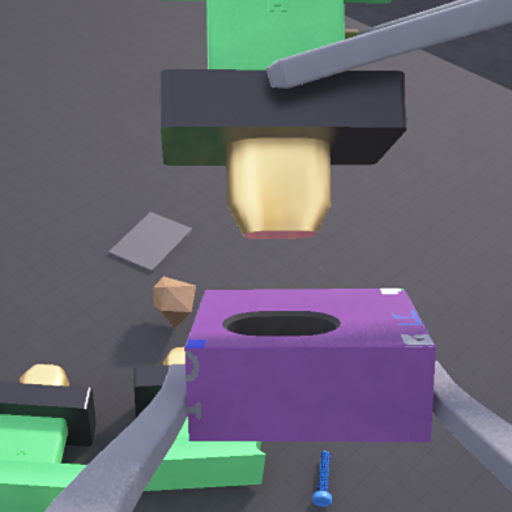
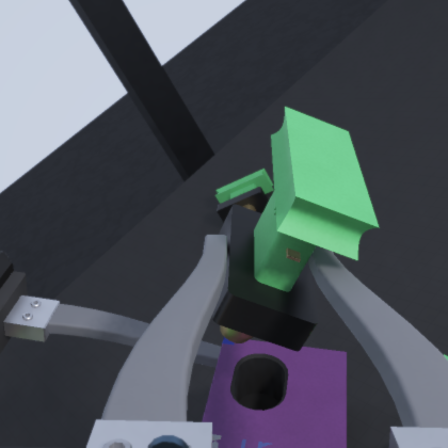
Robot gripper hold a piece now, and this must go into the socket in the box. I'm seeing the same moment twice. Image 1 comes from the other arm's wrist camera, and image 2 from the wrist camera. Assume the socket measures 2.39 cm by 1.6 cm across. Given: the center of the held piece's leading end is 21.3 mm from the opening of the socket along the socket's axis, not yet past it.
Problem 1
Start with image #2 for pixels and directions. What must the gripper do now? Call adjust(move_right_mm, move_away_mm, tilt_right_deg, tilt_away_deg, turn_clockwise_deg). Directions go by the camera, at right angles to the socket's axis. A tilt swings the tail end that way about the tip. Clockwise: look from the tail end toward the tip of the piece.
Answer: adjust(8.7, -1.0, -22, 1, 8)
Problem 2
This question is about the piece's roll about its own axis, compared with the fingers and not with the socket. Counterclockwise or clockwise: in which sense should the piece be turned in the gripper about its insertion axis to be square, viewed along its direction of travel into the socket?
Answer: Counterclockwise
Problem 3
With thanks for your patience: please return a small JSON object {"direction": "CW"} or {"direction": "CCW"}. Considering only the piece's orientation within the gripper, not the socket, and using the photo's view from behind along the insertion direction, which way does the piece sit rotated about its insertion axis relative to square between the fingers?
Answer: {"direction": "CW"}
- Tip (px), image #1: (280, 234)
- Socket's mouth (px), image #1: (281, 322)
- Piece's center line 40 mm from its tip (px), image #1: (274, 40)
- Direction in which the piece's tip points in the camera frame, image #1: [0.02, 1.00, -0.07]
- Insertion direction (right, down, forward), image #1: [0.02, 0.95, 0.30]
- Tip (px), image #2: (234, 326)
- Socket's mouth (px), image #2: (259, 380)
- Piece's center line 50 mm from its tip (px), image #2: (303, 199)
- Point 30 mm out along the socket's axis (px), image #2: (262, 307)
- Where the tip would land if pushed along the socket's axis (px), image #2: (233, 376)
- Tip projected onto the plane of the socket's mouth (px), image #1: (281, 335)
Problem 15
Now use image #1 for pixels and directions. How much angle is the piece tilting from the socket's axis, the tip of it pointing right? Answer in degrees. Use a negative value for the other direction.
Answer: 1.1
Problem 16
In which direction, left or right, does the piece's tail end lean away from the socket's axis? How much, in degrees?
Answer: Left, 1.1°
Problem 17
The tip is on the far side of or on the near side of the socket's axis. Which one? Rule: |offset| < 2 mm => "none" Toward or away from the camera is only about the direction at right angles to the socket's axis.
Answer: Near side
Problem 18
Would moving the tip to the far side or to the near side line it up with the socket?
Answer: Far side
